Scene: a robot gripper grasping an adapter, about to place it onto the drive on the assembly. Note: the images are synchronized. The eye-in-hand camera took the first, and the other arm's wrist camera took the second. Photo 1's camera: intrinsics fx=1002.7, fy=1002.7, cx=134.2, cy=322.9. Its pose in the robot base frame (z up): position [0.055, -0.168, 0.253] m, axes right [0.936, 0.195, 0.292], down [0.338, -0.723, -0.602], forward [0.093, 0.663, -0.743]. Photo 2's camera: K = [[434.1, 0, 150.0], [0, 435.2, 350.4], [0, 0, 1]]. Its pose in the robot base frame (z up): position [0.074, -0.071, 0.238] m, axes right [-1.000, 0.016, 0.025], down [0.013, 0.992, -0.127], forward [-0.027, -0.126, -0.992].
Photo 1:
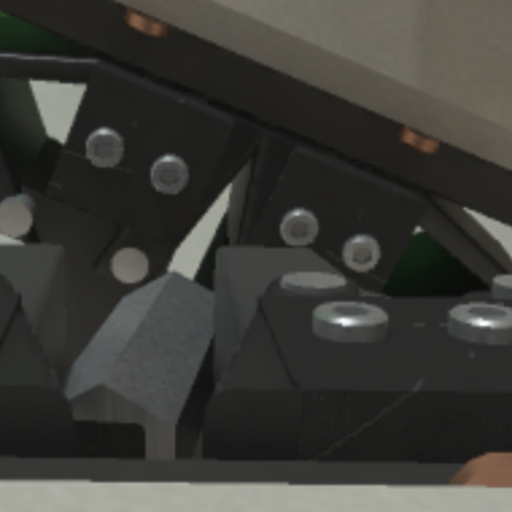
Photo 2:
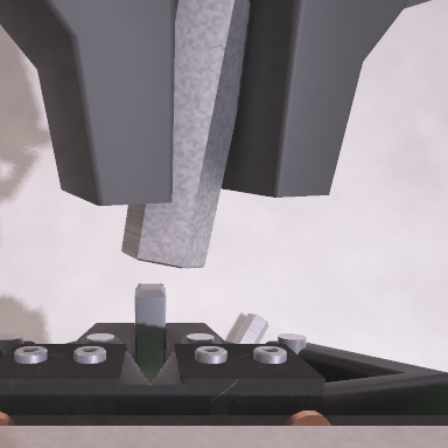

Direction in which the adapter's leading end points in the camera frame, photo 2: [-0.17, 0.93, 0.32]
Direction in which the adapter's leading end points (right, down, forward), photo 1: [0.21, -0.31, 0.93]
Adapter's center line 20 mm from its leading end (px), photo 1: (138, 396)
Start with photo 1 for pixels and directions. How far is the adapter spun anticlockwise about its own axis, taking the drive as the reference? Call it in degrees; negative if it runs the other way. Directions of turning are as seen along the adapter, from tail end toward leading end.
+24
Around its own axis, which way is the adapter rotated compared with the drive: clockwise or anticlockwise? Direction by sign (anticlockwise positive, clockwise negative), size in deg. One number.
+24
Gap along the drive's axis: 10.1 mm
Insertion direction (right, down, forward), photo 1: [0.01, -0.29, 0.96]
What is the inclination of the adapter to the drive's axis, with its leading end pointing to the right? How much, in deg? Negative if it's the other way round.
+11
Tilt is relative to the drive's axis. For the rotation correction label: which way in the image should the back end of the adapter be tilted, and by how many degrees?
Right, 11°
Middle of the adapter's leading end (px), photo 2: (162, 260)
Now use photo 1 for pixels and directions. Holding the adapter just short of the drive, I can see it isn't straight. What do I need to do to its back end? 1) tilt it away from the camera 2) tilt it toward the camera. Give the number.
2
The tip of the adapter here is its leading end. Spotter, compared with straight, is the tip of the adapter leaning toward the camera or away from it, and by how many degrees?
Toward the camera, 2°
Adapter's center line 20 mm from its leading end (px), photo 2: (188, 117)
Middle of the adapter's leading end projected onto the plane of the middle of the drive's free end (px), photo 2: (161, 321)
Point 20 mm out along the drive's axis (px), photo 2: (150, 182)
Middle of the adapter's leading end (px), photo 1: (175, 326)
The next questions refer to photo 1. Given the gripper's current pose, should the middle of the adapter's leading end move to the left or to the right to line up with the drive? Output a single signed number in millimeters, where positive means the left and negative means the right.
+6.1
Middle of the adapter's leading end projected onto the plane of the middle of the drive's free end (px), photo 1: (172, 302)
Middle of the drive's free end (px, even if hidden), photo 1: (125, 447)
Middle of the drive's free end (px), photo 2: (150, 286)
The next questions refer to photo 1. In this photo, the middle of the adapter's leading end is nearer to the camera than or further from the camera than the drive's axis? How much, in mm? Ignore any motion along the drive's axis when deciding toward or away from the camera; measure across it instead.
Nearer, 18.7 mm
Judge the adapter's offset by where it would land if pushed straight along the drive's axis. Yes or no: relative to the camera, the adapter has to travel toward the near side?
No
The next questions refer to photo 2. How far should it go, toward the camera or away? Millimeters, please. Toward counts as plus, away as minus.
-19.6 mm
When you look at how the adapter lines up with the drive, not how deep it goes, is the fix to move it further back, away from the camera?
Yes
